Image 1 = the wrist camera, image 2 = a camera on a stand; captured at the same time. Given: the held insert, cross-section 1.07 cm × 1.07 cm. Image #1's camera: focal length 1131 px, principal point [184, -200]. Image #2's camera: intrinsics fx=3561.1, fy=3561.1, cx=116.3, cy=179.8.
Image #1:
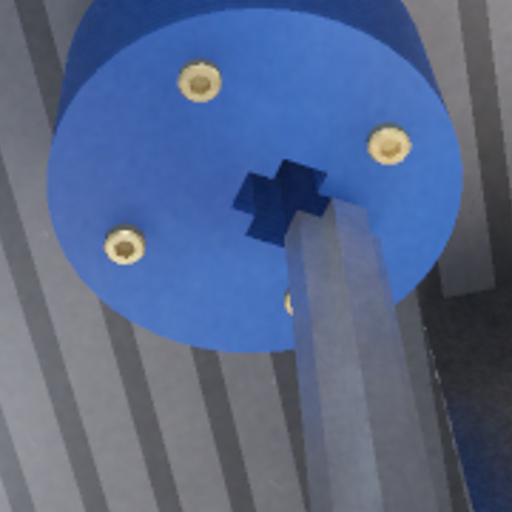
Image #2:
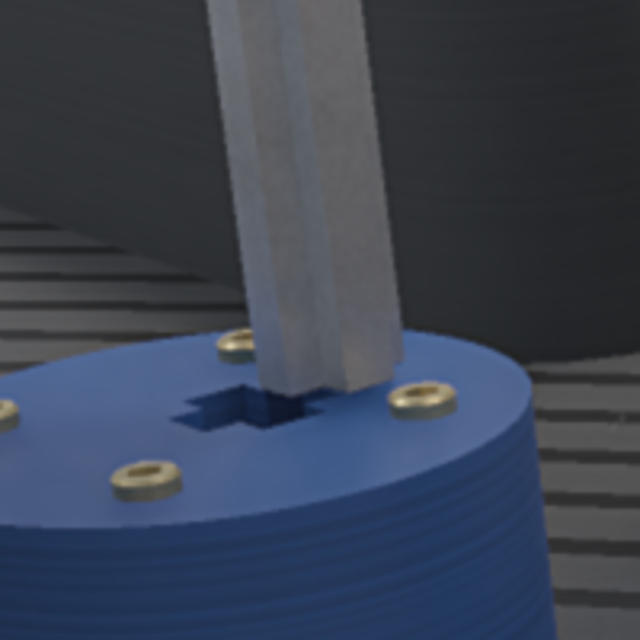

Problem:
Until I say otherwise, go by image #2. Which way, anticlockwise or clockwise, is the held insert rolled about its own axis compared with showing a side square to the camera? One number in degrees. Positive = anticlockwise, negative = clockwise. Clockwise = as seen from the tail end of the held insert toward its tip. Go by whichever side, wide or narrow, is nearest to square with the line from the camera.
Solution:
31.6
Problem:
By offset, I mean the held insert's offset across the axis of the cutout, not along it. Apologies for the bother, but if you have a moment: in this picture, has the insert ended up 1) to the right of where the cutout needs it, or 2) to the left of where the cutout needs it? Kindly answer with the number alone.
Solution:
1
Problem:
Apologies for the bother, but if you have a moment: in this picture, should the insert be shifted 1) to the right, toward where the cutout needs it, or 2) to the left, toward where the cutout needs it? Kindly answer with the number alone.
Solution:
2
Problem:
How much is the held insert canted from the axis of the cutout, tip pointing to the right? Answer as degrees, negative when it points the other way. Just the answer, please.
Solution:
0.7
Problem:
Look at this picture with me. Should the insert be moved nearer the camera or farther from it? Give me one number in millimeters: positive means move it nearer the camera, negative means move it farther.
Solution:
+2.1 mm
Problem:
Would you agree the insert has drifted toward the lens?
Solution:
No
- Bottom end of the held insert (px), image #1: [331, 235]
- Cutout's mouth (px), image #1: [285, 204]
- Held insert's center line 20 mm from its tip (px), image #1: [352, 368]
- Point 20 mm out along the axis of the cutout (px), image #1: [301, 333]
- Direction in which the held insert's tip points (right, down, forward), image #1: [0.01, -0.33, 0.94]
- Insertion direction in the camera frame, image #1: [0.00, -0.34, 0.94]
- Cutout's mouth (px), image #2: [253, 406]
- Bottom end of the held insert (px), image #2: [332, 376]
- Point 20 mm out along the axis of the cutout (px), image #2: [222, 152]
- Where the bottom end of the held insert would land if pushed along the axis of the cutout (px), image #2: [334, 389]
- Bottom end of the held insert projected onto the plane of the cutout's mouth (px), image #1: [330, 229]
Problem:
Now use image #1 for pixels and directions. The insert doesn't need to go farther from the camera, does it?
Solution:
No, it doesn't.
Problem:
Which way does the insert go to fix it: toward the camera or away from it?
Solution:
Toward the camera, 4.5 mm.
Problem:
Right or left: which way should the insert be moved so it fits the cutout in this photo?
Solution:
left
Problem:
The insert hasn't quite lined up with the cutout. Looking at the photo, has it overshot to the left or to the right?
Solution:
It has overshot to the right.
